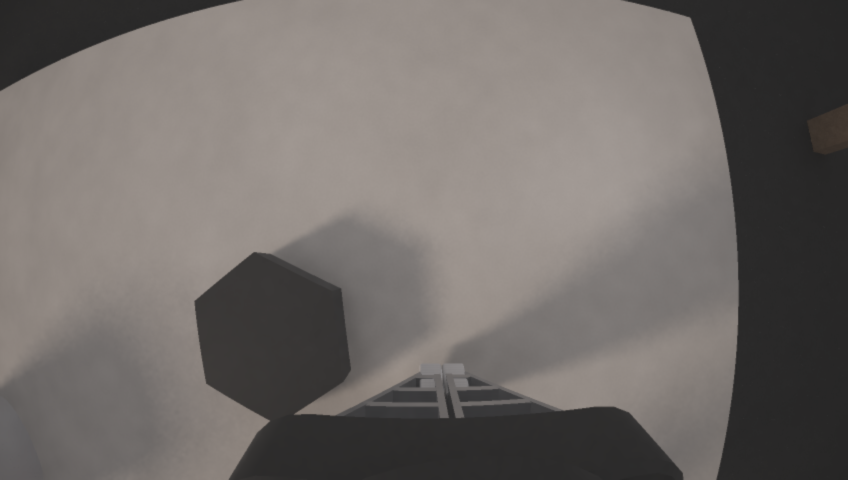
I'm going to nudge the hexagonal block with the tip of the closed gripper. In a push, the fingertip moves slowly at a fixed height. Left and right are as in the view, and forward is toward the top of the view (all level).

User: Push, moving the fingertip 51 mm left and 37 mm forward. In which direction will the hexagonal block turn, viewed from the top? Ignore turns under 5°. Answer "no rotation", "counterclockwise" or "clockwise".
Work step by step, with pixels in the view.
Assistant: The push goes from [441, 384] to [317, 296].
In the view, it goes mostly left.
The center of mass is at [271, 337]. Projected to the push's height, it's at [275, 335].
The push's line passes above the center of mass.
Pushing left, above the center of mass, turns it counterclockwise.
Answer: counterclockwise
